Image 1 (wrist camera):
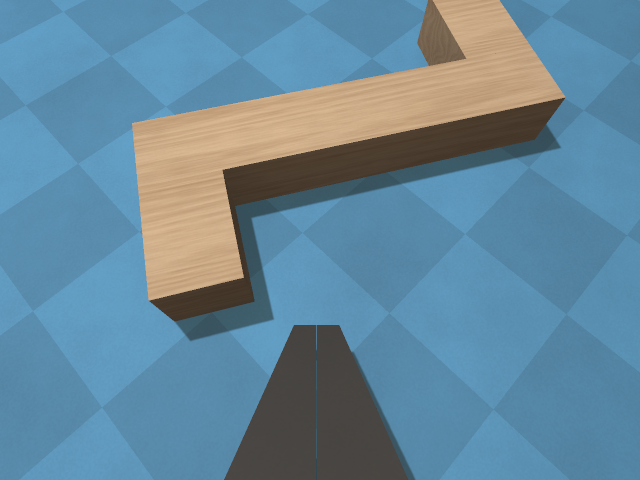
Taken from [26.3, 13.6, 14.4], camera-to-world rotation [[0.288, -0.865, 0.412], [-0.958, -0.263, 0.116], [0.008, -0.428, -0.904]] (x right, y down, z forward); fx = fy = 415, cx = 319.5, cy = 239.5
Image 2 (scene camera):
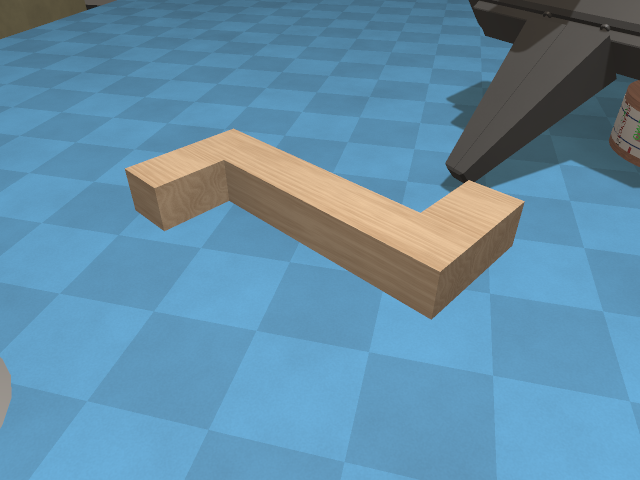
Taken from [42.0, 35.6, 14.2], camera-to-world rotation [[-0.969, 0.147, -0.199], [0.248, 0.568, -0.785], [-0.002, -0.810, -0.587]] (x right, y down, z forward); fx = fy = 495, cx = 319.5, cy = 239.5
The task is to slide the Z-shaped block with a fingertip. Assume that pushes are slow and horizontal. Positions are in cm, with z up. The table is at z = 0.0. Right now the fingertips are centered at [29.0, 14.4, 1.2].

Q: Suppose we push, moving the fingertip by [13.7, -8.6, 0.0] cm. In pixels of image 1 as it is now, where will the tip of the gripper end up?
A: [602, 86]

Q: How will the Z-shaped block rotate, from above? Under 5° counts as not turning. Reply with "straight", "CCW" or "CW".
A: straight

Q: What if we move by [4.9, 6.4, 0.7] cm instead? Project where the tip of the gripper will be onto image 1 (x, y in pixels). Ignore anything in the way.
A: [188, 152]

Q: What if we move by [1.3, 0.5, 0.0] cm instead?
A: [313, 295]

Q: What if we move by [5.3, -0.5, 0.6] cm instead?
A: [372, 193]

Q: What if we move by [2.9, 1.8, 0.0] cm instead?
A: [291, 241]
